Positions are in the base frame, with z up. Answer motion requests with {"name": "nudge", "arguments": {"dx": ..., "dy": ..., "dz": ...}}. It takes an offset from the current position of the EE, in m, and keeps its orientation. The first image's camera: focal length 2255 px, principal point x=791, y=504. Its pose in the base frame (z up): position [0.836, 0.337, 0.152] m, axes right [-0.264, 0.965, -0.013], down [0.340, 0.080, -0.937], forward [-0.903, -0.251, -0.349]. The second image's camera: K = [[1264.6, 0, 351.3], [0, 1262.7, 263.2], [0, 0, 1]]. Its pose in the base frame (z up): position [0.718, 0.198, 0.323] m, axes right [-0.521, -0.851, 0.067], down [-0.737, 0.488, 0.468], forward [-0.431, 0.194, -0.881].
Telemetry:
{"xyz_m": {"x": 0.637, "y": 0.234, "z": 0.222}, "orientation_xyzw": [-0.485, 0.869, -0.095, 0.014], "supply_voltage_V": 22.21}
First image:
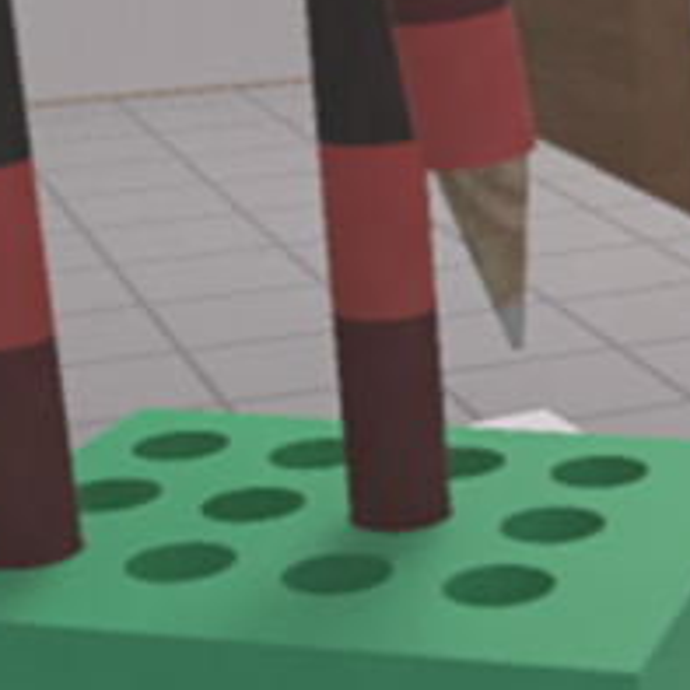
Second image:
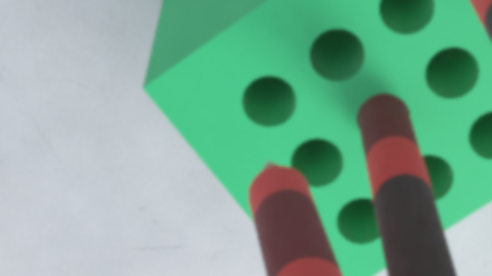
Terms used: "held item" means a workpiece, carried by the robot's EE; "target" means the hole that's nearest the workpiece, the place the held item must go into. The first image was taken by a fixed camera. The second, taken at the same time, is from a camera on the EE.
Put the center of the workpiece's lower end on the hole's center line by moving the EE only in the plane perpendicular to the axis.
{"name": "nudge", "arguments": {"dx": 0.003, "dy": -0.002, "dz": 0.000}}

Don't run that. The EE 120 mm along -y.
{"name": "nudge", "arguments": {"dx": 0.000, "dy": -0.120, "dz": 0.000}}
